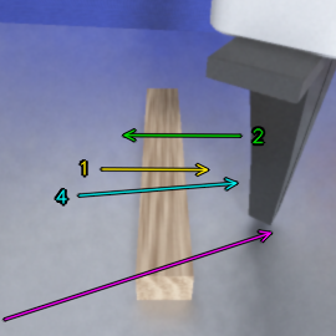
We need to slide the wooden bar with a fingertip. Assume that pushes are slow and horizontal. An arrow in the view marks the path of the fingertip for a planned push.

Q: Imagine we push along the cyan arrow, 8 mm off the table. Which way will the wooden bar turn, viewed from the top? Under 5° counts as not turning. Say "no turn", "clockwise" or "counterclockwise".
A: counterclockwise
